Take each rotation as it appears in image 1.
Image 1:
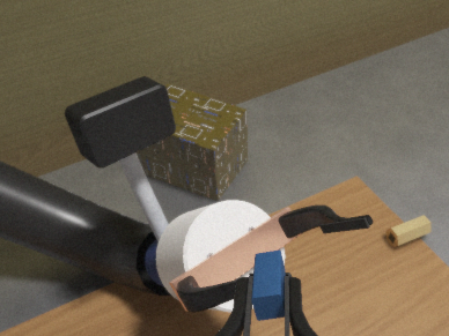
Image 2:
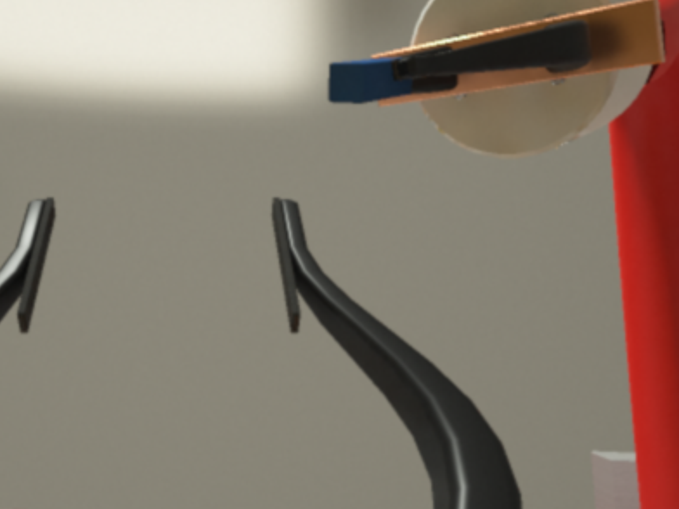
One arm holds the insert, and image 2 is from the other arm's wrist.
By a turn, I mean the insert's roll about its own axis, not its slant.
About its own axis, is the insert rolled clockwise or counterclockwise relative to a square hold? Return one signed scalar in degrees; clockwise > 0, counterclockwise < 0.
-10.6

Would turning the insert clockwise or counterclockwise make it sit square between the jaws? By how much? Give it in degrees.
10.6 degrees clockwise
